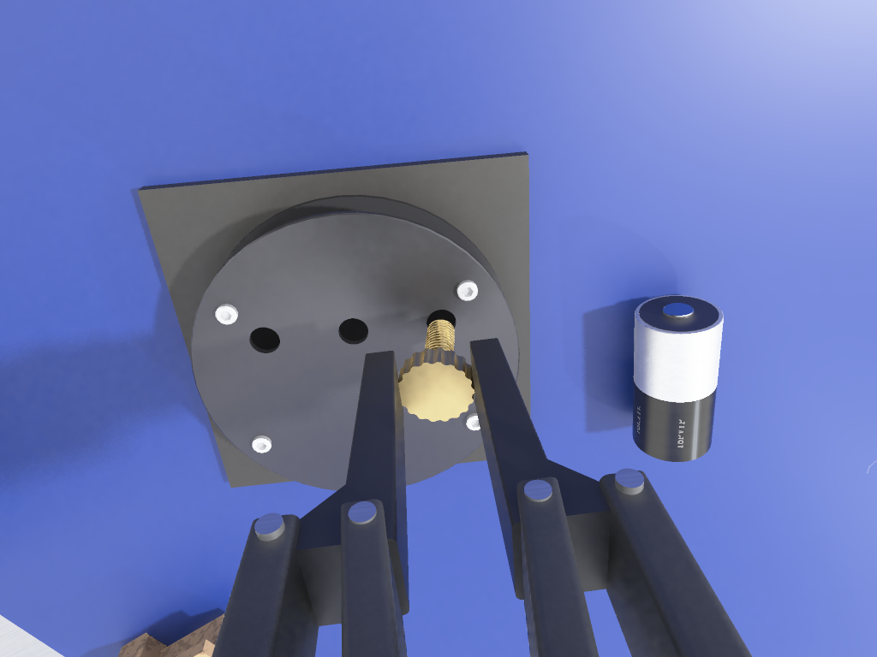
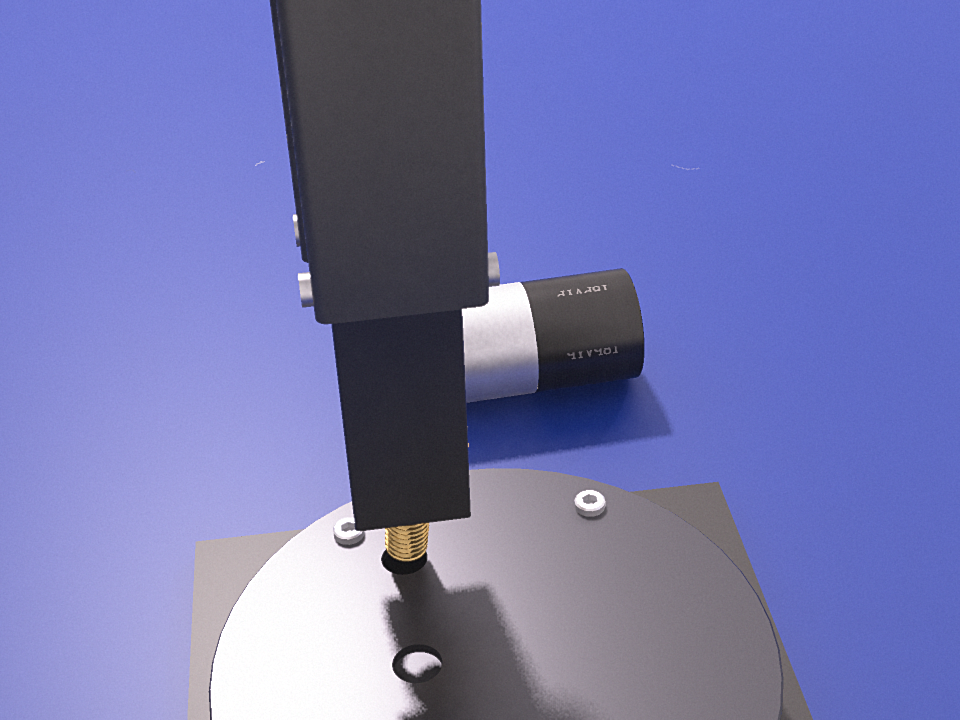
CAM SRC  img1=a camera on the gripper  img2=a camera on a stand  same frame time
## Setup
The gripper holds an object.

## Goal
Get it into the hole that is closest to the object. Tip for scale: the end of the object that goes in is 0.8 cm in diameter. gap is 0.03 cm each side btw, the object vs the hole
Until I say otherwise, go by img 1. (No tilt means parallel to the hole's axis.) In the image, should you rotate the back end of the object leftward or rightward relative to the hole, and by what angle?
Rightward, 7°

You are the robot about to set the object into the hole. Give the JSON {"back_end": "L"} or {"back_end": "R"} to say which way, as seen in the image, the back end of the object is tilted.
{"back_end": "L"}

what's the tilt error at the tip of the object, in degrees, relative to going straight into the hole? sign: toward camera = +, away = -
+5°
